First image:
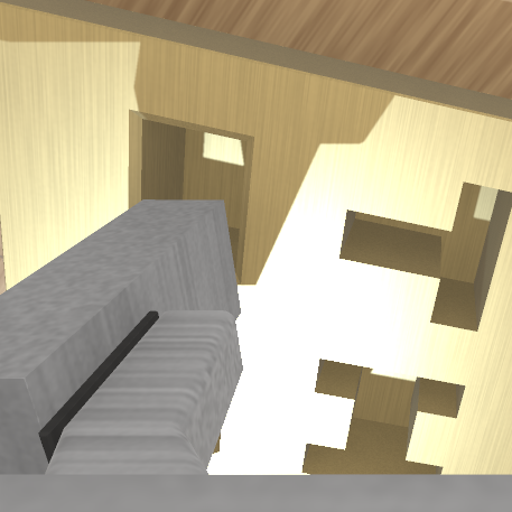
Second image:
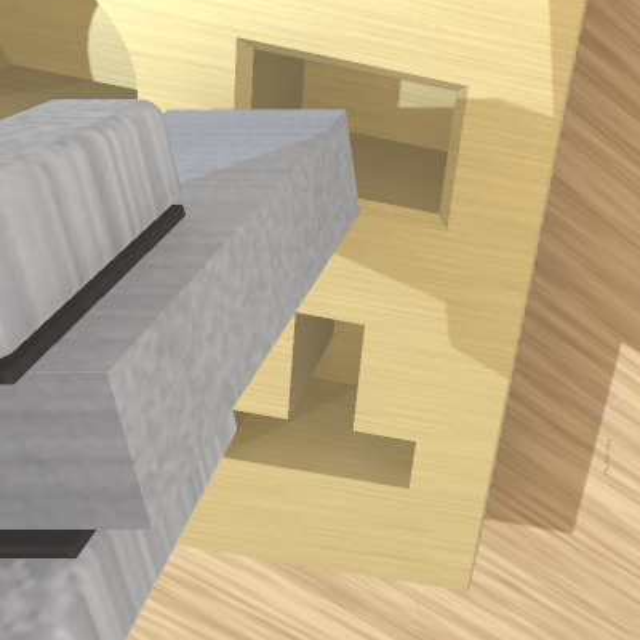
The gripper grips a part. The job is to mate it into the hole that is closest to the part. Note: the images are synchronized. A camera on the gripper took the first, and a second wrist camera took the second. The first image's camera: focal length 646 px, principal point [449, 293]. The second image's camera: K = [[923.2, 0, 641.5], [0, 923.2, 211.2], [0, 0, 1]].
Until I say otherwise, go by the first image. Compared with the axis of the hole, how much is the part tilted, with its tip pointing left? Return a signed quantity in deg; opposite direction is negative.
-1

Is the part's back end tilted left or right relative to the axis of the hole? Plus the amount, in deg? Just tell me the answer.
1 degree left

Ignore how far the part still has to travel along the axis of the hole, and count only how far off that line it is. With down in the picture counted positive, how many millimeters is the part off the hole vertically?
7.9 mm

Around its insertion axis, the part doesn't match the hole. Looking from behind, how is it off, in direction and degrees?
Counter-clockwise by 13°

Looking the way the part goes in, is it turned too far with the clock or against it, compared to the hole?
Against it

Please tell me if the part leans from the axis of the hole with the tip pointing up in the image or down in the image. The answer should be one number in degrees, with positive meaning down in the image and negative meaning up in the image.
0

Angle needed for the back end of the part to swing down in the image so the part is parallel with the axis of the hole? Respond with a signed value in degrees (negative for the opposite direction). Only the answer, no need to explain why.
0

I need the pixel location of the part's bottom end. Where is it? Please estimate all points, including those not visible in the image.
[194, 258]

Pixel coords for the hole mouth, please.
[188, 202]

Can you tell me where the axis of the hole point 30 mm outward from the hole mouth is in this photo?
[96, 279]

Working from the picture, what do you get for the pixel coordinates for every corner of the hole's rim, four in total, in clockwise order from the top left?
[138, 120], [244, 143], [233, 276], [136, 256]

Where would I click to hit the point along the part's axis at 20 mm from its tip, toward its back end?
[137, 315]

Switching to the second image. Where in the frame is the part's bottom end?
[266, 162]

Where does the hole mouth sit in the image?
[346, 139]

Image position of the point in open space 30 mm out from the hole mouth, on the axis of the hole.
[247, 264]

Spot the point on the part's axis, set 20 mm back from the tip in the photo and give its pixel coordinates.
[188, 242]

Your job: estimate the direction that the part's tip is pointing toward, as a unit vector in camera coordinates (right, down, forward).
[-0.01, -0.42, 0.91]

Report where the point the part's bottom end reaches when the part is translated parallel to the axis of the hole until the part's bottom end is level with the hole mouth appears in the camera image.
[280, 148]

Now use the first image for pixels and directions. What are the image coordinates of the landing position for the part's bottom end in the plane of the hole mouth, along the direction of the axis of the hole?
[203, 248]
